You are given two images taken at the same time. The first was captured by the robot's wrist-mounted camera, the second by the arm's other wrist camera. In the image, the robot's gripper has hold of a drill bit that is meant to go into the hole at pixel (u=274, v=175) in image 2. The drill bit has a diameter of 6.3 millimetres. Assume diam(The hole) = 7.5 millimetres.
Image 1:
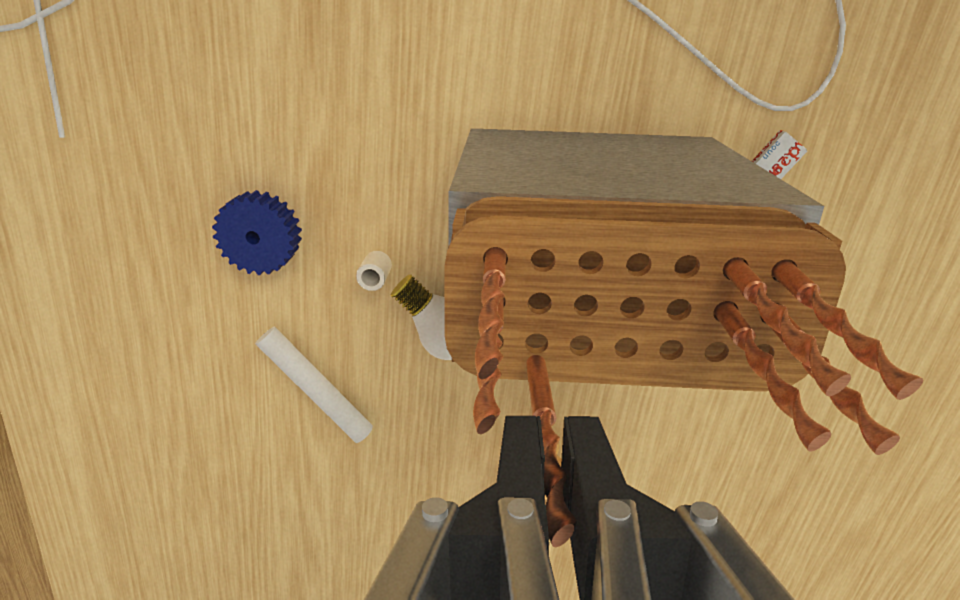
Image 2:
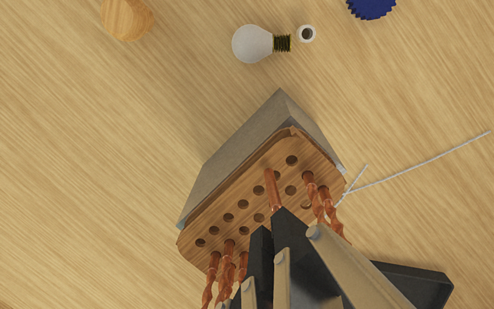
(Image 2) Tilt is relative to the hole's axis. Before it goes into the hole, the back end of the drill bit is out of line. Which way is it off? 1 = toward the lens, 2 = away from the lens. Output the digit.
2
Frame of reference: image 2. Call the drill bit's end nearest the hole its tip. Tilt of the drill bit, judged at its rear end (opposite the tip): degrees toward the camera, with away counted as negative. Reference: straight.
-7°
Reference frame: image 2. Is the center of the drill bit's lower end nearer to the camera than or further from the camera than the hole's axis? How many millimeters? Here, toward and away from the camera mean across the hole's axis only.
nearer, 4.3 mm
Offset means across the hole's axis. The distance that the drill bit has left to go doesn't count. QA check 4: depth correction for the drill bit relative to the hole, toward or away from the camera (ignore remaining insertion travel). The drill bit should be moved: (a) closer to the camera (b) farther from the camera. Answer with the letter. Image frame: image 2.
b
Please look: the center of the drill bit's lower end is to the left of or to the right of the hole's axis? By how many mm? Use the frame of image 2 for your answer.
left, 3.8 mm
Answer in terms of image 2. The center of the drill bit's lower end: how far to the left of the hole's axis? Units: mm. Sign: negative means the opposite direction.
3.8
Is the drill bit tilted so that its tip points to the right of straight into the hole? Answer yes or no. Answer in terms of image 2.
no
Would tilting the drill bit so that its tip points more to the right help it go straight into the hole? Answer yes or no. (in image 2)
yes
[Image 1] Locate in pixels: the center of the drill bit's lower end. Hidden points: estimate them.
(535, 363)
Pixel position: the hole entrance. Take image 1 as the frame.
(536, 343)
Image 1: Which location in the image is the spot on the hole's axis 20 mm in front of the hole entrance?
(539, 377)
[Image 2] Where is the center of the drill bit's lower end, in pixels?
(268, 171)
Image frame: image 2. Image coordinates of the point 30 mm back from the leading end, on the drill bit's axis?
(275, 200)
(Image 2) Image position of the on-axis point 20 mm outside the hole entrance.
(276, 190)
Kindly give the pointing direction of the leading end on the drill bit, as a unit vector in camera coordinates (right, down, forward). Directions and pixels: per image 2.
[-0.05, -0.46, 0.89]
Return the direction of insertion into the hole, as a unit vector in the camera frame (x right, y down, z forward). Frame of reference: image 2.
[0.04, -0.36, 0.93]
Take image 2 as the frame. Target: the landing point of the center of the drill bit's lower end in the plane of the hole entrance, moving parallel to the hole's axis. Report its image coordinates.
(268, 170)
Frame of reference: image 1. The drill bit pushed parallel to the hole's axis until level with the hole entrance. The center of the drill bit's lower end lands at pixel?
(535, 358)
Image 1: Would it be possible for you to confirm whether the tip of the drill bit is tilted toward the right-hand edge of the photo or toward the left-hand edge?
It is tilted toward the left-hand edge.
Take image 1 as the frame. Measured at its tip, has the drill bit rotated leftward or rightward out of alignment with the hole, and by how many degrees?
Leftward, 2°
